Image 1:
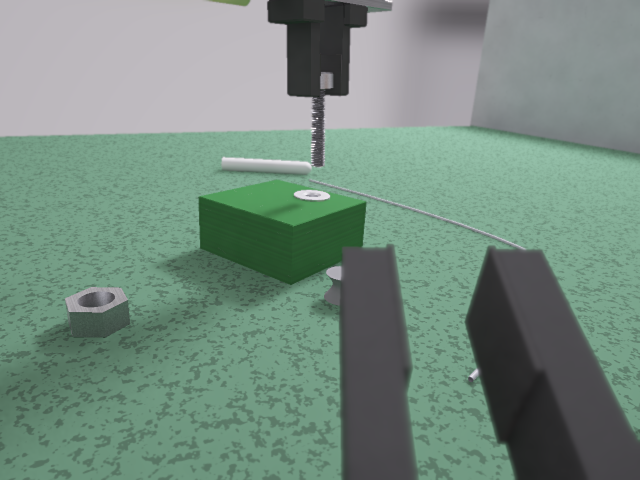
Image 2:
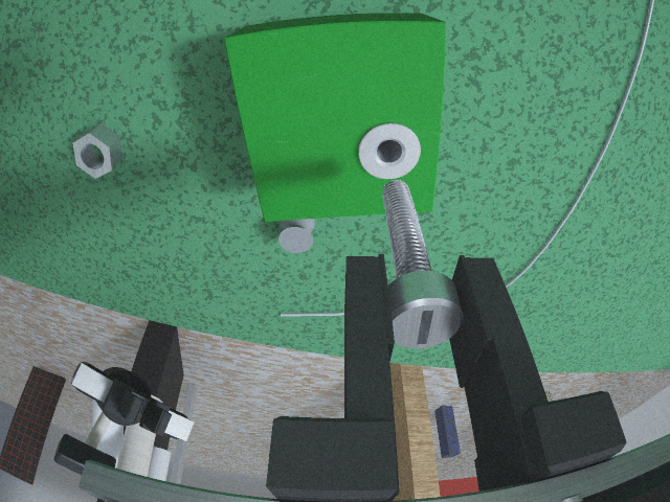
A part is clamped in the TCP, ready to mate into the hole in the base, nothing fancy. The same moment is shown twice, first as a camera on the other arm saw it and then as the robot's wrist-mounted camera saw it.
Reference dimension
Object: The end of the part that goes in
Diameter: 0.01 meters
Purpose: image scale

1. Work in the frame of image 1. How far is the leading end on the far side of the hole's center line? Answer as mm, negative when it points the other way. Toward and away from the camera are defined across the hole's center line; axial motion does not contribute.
-3
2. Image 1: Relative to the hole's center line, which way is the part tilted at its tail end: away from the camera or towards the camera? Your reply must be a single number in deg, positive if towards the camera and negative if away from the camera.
0
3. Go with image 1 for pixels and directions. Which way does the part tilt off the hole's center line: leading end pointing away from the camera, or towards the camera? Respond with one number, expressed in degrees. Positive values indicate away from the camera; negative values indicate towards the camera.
0
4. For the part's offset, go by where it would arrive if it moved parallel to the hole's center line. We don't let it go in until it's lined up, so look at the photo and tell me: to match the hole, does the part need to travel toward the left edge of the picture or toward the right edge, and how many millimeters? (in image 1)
Toward the left edge, 3 mm
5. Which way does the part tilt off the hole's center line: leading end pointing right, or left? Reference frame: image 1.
Right
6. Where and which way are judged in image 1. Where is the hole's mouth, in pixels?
[311, 194]
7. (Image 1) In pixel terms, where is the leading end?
[317, 166]
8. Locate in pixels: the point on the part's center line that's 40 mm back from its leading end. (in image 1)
[318, 105]
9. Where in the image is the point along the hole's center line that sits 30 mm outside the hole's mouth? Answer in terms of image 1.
[314, 151]
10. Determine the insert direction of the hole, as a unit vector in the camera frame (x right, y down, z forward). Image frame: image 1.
[-0.05, 0.94, 0.34]
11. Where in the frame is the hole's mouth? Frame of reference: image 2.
[389, 153]
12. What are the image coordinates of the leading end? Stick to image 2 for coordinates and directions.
[395, 191]
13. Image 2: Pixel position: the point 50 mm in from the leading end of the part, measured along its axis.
[418, 295]
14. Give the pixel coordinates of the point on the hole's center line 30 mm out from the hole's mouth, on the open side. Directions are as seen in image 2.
[402, 194]
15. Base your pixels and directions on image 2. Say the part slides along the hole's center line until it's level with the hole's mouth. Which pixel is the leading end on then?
[388, 162]
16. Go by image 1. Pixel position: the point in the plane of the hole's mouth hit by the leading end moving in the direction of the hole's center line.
[316, 196]
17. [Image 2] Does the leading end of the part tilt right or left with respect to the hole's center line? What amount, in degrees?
Right, 1°
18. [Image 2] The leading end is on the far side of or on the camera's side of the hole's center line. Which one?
Far side
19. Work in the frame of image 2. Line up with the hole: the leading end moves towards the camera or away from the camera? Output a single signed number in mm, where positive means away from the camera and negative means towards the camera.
-4
